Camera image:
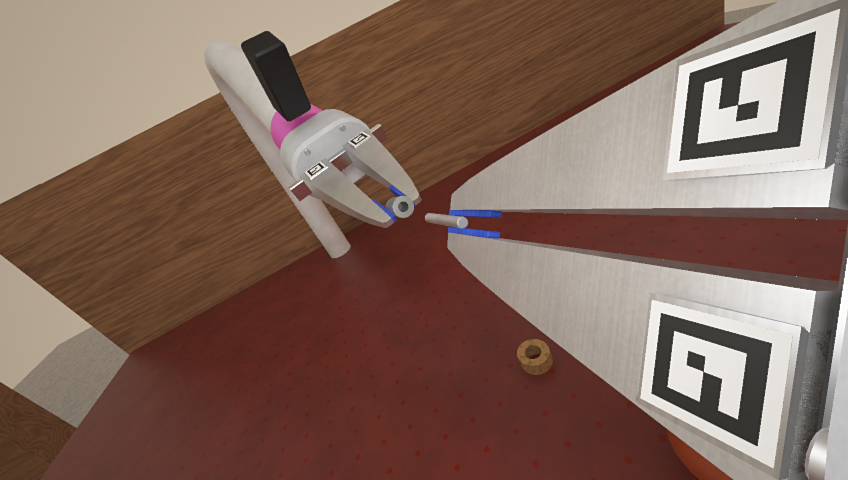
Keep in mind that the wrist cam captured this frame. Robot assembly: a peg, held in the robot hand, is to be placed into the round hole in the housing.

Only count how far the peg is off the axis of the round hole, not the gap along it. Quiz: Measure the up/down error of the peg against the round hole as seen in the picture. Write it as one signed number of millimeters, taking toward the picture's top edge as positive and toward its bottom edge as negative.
-5.5 mm
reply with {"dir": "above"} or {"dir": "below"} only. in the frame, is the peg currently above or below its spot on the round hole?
{"dir": "below"}
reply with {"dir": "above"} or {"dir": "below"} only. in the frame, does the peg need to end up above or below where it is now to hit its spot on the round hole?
{"dir": "above"}
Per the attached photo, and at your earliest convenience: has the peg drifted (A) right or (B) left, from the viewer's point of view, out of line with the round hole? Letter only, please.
A
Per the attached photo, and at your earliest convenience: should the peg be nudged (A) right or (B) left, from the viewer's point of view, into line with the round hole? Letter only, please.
B
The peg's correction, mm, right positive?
-3.1 mm
